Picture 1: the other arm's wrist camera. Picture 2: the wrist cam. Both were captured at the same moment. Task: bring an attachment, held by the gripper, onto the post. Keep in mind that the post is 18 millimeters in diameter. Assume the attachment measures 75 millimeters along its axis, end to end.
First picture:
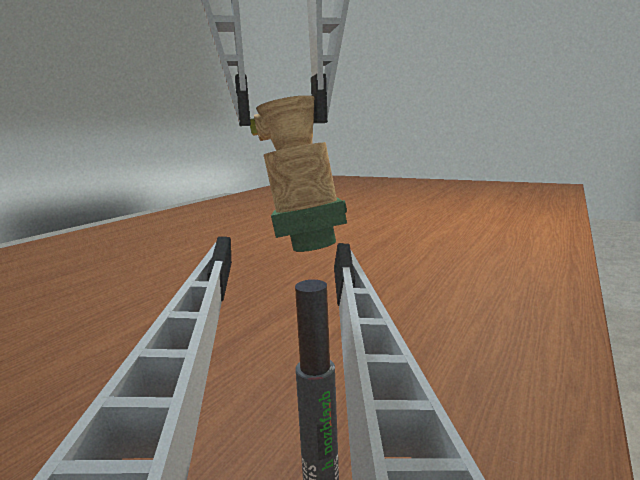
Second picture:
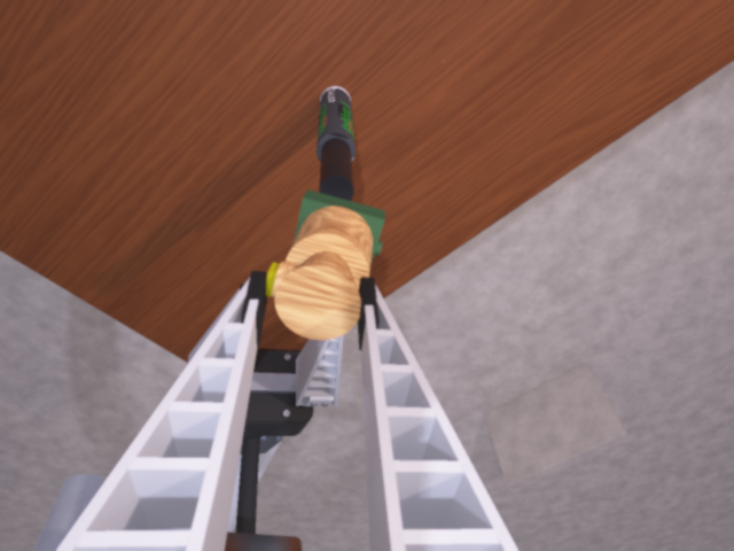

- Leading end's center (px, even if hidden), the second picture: (341, 222)
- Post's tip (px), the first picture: (311, 285)
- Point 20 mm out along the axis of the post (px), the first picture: (309, 251)
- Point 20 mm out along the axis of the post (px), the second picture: (336, 210)
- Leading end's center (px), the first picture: (314, 246)
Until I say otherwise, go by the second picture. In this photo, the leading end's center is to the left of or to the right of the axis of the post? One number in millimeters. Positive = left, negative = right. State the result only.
-2.1
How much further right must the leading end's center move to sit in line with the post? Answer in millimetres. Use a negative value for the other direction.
-2.1
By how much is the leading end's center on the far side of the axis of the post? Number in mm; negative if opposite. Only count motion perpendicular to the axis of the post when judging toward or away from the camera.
4.2
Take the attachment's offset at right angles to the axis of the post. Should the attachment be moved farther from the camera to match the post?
No
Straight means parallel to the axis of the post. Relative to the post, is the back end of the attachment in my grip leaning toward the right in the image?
No
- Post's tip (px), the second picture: (336, 191)
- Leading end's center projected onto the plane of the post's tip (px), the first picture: (316, 287)
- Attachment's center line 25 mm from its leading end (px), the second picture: (335, 244)
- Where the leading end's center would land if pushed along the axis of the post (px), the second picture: (340, 199)
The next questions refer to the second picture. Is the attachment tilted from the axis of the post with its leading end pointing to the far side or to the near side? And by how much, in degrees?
Far side, 8°
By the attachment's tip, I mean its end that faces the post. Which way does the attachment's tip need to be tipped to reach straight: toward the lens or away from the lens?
Toward the lens, by 8°.
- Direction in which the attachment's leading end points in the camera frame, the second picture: [0.06, -0.47, 0.88]
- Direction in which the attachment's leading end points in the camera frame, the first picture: [0.19, 0.97, 0.18]
